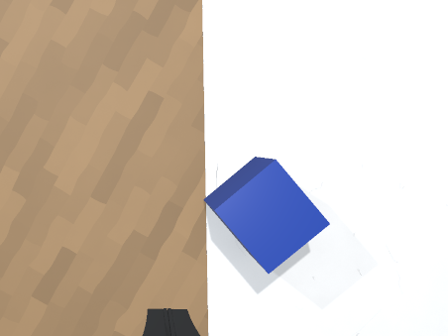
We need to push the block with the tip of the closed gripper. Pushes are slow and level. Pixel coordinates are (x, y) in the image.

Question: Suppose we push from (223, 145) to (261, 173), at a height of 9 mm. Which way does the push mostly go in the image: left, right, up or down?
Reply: right

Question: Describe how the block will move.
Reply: It slides, and turns clockwise by about 35° (seen from above).
